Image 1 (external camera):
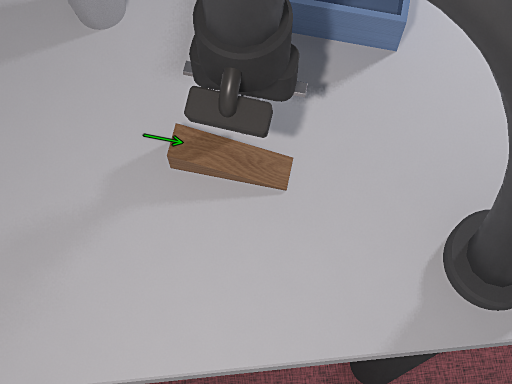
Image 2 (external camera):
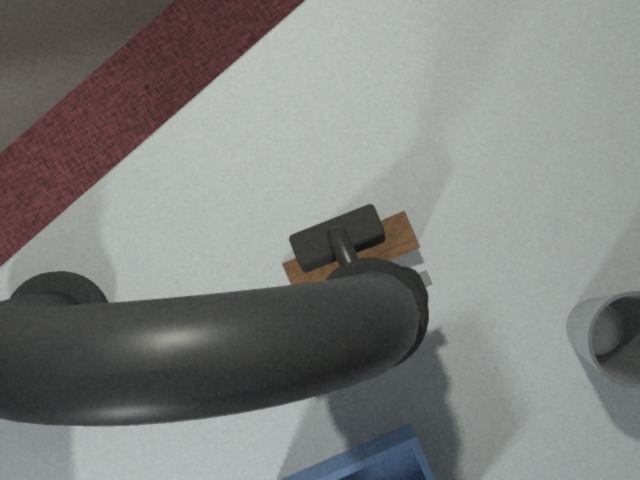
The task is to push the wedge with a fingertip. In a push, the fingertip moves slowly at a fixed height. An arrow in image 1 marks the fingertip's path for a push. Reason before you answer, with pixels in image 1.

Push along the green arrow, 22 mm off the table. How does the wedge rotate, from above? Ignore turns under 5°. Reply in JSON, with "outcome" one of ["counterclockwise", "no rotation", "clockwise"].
Center of mass: (215, 156)
Path: (144, 135) to (181, 142)
Looking along the push, its line passes 2 mm left of the center of mass.
That leaves almost no lever to turn it.
Answer: {"outcome": "no rotation"}
